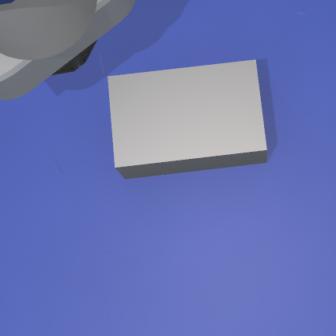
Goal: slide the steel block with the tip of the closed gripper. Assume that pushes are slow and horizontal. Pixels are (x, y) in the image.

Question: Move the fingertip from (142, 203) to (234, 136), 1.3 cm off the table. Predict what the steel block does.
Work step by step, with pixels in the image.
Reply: In the image, it goes mostly right.
The center of mass is at (189, 120).
The push's line passes below the center of mass.
Pushing right, below the center of mass, turns it counterclockwise.
Answer: It slides, and turns counterclockwise by about 20° (seen from above).
